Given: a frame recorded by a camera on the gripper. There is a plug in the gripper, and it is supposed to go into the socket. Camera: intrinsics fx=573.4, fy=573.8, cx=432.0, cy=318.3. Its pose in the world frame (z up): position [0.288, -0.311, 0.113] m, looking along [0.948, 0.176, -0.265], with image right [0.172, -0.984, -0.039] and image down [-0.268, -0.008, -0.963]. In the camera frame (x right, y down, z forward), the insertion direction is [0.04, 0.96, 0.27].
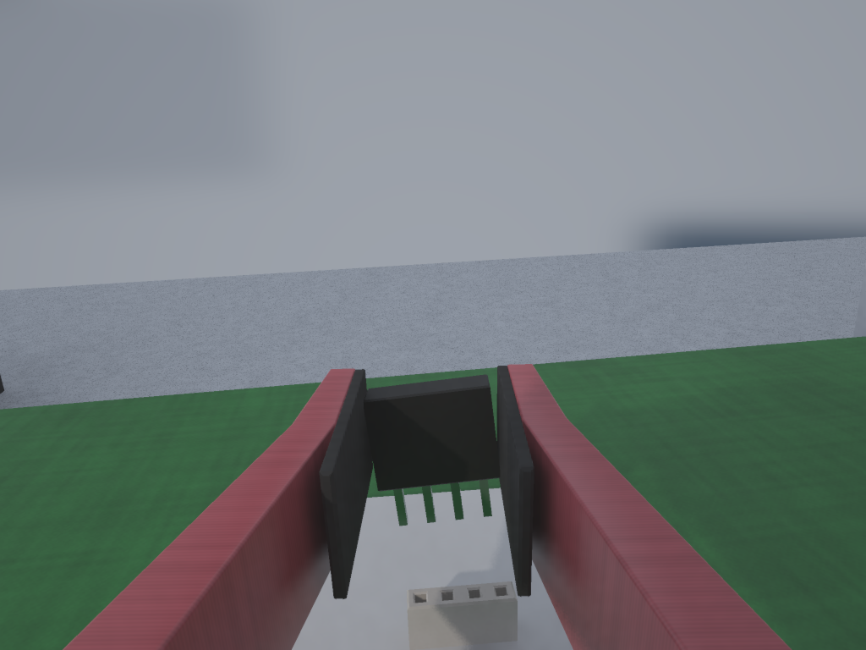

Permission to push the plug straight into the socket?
No. Tilt the plug's upper end 5° right and 2° to the near side, pivoting on its tip. Roll it 5° counterclockwise, as seen from its upper end. Move the plug 2.4 mm right. Then guide it straight in.
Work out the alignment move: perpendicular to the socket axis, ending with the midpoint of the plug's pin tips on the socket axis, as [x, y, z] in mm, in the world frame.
[0.4, -2.3, 0.0]
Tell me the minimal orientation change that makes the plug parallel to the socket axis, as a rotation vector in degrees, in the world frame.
[6, -1, 0]
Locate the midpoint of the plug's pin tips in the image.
[445, 518]
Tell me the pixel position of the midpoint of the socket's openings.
[461, 593]
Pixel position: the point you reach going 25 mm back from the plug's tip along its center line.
[426, 388]
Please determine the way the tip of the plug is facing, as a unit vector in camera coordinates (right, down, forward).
[0.13, 0.96, 0.23]
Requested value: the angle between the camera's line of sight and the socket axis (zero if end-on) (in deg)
49°
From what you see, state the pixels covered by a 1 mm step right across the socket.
5.3
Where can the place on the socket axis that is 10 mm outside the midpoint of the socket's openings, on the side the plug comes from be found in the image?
[459, 548]
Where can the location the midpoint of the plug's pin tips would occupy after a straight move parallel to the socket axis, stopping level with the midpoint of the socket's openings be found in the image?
[448, 594]
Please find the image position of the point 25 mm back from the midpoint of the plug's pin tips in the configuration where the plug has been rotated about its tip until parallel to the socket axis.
[440, 389]
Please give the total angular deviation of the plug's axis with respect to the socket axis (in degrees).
6°
